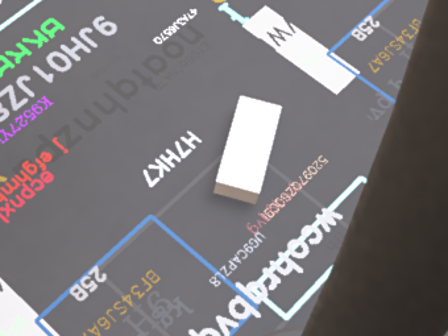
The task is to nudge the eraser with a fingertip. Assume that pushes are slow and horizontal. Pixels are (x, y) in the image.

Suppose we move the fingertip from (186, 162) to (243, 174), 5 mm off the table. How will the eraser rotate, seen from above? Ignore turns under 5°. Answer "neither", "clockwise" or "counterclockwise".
counterclockwise
